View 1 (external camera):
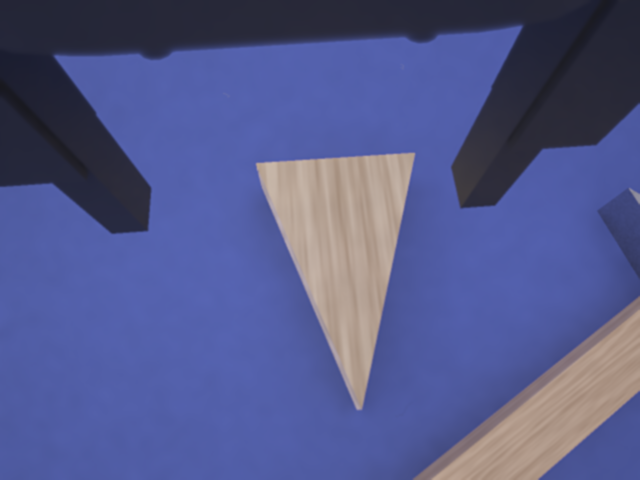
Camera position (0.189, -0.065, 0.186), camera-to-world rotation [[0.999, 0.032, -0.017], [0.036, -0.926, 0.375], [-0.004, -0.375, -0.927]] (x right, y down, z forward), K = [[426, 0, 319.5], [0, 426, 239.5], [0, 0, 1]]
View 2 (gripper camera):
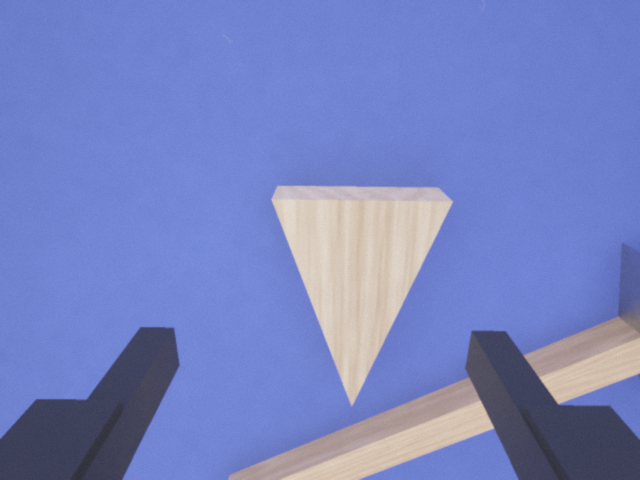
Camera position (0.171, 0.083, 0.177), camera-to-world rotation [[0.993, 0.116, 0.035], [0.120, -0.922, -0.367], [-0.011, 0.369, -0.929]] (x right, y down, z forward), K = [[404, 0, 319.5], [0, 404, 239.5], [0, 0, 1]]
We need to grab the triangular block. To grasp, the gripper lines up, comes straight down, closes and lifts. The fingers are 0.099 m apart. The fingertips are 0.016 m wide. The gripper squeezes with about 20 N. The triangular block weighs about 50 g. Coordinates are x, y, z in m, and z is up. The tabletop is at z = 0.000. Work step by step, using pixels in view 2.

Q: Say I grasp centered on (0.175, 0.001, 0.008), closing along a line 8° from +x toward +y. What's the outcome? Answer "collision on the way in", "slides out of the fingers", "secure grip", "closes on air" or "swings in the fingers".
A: Open fingertips: (205, 273) and (418, 268)
Their height above the table: 0.008 m
Way in: clear.
The fingers overlap it by 0.015 m from their tips.
Width at the pads: 0.051 m
Once gripped, the pads press on it about 20° from head-on.
Weight: about 50 g
Center of mass: (356, 268), 0.002 m horizontally from the middle of where it's gripped
The pads can hold that.
Answer: secure grip
